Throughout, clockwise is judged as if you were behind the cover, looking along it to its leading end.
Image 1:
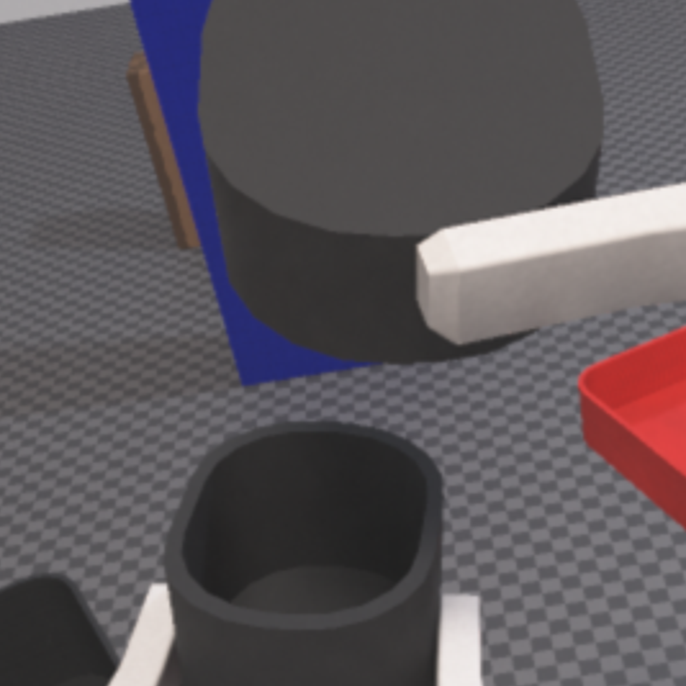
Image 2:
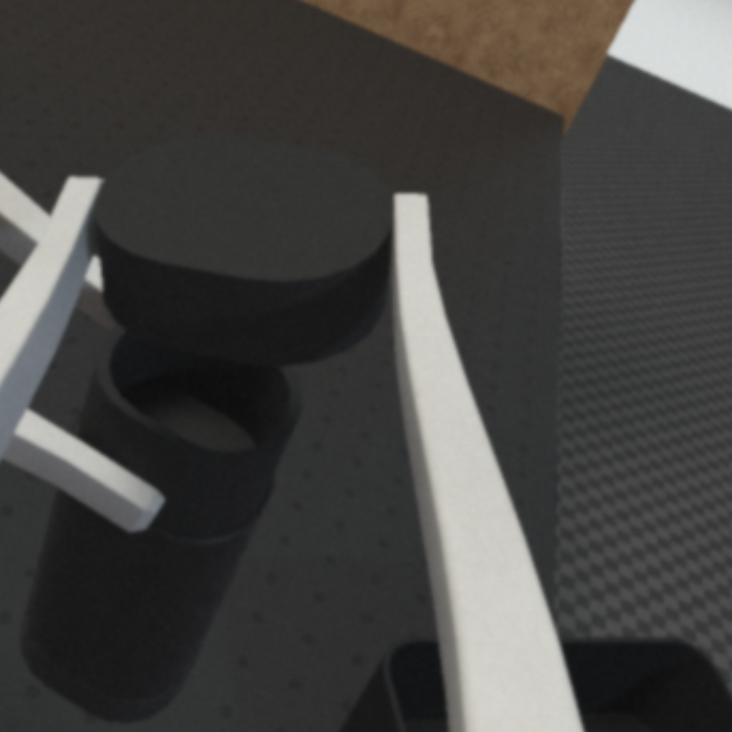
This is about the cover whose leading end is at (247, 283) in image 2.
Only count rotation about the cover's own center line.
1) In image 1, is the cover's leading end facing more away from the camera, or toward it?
Away
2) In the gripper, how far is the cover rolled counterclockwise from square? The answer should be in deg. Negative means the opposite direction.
-13
